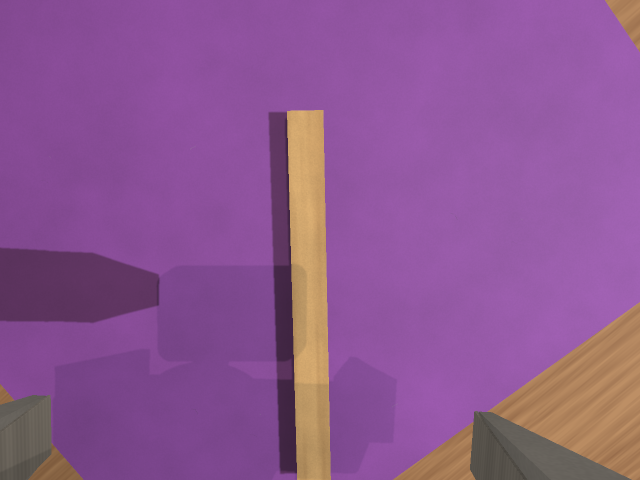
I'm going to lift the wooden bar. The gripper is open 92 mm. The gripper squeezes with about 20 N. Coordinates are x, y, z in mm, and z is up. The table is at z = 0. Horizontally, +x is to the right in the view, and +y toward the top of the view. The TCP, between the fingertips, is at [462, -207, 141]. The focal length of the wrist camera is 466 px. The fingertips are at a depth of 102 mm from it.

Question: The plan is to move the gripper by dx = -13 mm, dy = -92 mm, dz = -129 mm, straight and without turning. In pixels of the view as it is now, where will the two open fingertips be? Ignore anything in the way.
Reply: [180, 471] and [359, 477]

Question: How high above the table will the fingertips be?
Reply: 12 mm

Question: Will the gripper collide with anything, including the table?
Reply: No
